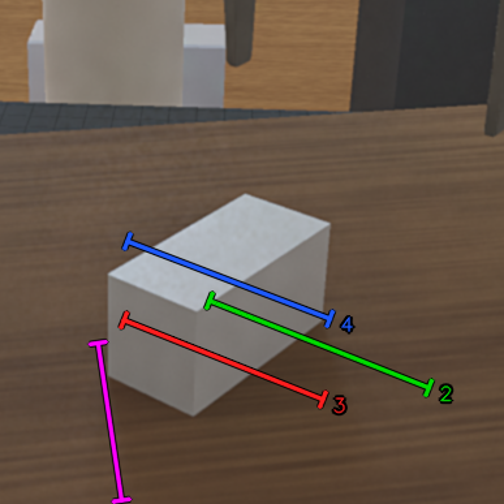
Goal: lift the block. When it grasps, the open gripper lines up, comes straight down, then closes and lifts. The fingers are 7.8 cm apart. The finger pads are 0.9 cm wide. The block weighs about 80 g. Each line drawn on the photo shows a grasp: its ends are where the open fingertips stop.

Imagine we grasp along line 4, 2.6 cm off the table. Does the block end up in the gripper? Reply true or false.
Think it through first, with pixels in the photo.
Open fingertips: (127, 241) and (329, 318)
Way in: clear.
The fingers overlap it by 1.1 cm from their tips.
Width at the pads: 3.3 cm
Once gripped, the pads press on it head-on.
Weight: about 80 g
Center of mass: (220, 298), 0.1 cm horizontally from the middle of where it's gripped
The pads can hold that.
Answer: true
